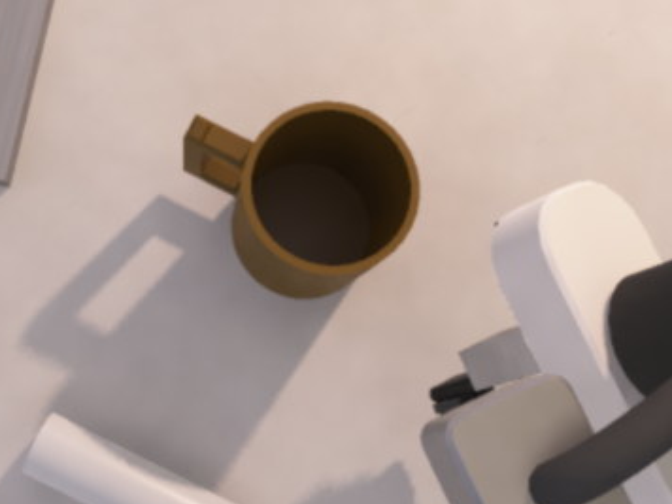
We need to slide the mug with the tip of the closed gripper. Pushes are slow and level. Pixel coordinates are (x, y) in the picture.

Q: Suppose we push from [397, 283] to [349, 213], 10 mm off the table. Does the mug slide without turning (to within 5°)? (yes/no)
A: no
